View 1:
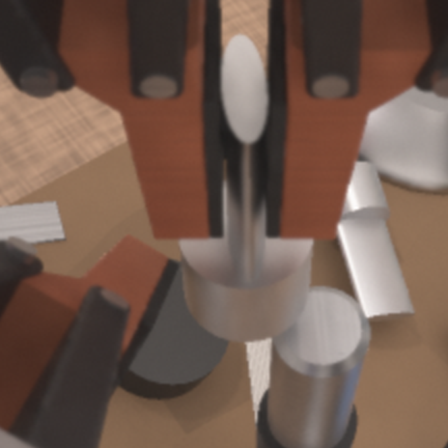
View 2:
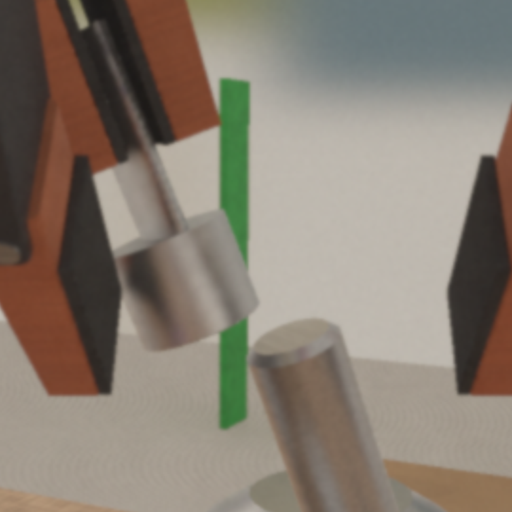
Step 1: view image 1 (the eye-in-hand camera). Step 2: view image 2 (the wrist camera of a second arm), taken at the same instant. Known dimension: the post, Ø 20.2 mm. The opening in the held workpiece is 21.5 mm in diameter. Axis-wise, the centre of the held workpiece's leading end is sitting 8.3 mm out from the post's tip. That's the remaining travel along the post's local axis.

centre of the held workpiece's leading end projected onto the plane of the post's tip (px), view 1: (246, 304)
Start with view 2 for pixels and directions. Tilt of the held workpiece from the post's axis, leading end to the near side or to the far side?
near side
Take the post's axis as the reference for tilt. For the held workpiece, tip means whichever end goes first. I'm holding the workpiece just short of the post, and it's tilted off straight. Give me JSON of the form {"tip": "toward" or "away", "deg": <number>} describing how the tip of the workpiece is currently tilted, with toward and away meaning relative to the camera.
{"tip": "toward", "deg": 6}
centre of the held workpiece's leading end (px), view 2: (202, 325)
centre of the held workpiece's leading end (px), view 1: (246, 287)
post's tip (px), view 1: (321, 327)
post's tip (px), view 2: (290, 335)
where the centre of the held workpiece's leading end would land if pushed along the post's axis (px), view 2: (215, 361)
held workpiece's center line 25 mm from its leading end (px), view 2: (153, 207)
